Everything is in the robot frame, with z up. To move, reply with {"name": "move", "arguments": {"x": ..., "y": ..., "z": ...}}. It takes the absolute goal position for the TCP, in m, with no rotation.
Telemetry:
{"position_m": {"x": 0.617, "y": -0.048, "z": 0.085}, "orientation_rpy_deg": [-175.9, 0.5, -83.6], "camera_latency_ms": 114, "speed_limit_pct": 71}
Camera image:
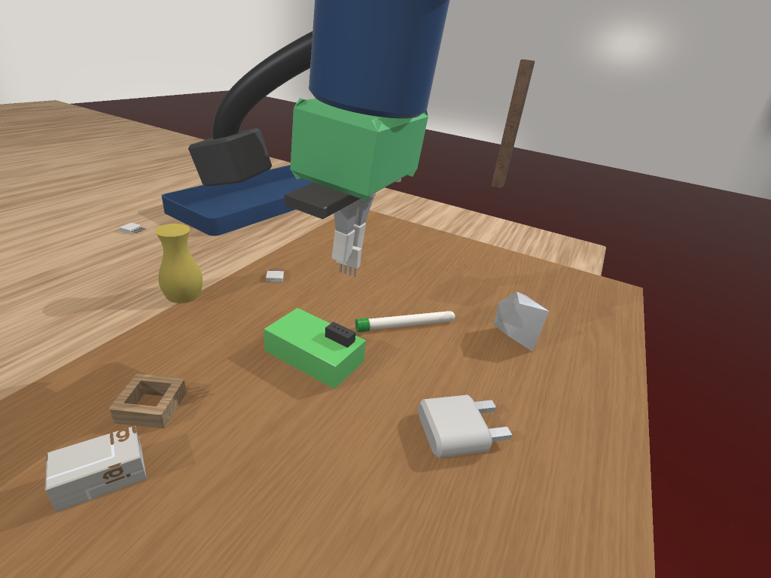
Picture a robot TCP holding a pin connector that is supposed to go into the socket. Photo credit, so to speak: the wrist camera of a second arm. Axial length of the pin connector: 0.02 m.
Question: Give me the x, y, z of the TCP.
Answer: {"x": 0.617, "y": -0.048, "z": 0.085}
